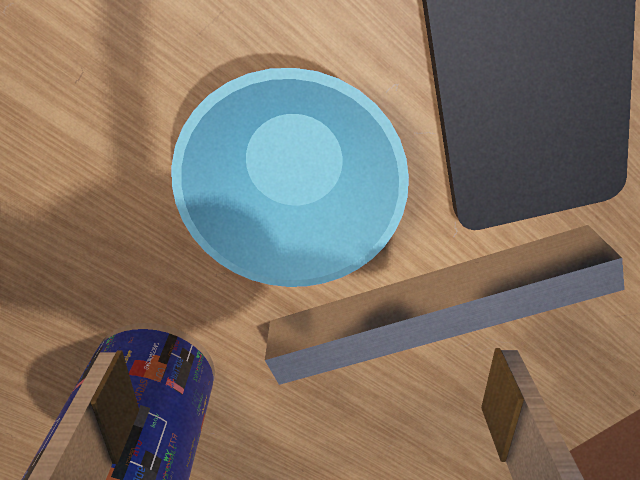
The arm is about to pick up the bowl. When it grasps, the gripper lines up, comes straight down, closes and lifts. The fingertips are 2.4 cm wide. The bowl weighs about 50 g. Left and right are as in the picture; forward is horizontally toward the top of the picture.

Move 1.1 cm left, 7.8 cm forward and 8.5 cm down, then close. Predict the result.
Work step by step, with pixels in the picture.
Open fingertips: (139, 47) and (422, 45)
Their height above the table: 1.4 cm
Way in: clear.
The fingers overlap it by 2.0 cm from their tips.
They meet a corner or a slope.
That's too steep for friction to hold.
Answer: It slips out as the fingers close.

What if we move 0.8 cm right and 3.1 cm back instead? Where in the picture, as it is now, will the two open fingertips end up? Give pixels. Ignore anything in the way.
(175, 450) and (495, 448)

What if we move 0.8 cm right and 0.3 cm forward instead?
(159, 373) and (518, 371)

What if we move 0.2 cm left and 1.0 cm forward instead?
(116, 355) and (485, 353)

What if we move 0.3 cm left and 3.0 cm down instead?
(151, 314) and (450, 312)

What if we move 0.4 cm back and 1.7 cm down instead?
(152, 348) and (469, 346)

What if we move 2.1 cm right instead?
(203, 380) and (559, 378)

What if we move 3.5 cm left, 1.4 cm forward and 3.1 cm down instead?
(50, 280) and (360, 278)
